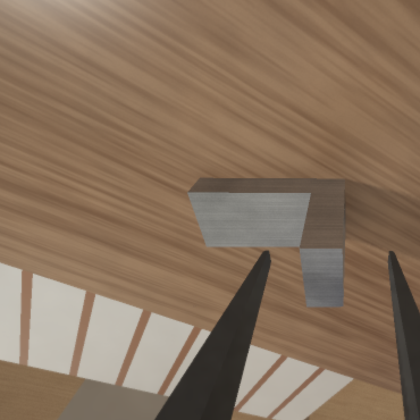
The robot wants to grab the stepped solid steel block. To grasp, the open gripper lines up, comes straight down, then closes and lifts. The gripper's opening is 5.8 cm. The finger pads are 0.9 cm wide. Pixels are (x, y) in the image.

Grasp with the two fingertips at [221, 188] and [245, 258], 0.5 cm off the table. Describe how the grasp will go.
A finger hits the stepped solid steel block on the way in.
